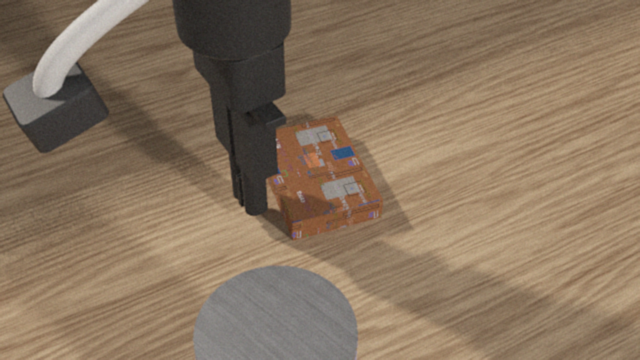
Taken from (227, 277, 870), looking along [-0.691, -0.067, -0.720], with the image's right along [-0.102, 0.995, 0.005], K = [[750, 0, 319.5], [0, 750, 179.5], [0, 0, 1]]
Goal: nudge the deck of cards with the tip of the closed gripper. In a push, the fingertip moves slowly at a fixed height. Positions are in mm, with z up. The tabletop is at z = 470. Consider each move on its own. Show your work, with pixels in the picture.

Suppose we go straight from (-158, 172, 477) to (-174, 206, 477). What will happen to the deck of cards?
Center of mass: (316, 174)
Path: (229, 165) to (277, 154)
Looking along the push, its line passes 32 mm left of the center of mass.
Pushing on the left turns it clockwise.
Answer: It slides, and turns clockwise by about 15° (seen from above).

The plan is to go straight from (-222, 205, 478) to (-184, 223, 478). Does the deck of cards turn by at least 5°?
Center of mass: (316, 174)
Path: (284, 111) to (300, 145)
Looking along the push, its line passes 1 mm right of the center of mass.
That leaves almost no lever to turn it.
Answer: No.

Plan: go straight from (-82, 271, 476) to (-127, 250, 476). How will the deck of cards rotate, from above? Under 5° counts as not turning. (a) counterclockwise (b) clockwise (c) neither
Center of mass: (316, 174)
Path: (355, 258) to (330, 206)
The line of the push goes through the center of mass.
That leaves almost no lever to turn it.
Answer: c
